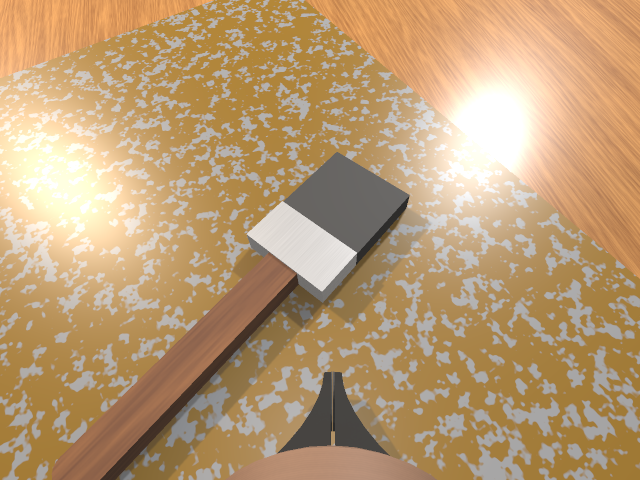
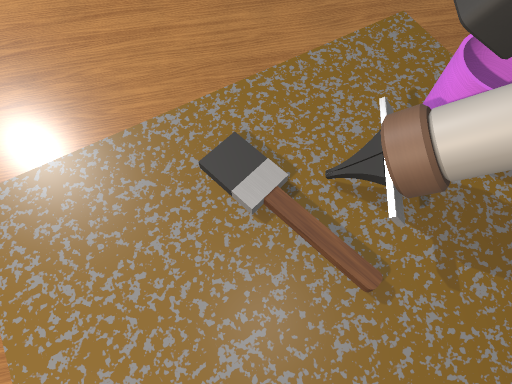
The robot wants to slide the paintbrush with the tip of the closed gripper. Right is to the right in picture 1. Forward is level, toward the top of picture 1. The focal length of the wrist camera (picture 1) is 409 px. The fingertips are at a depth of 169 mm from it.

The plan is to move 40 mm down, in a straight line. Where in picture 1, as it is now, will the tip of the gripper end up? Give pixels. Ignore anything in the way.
[332, 394]

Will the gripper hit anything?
Yes
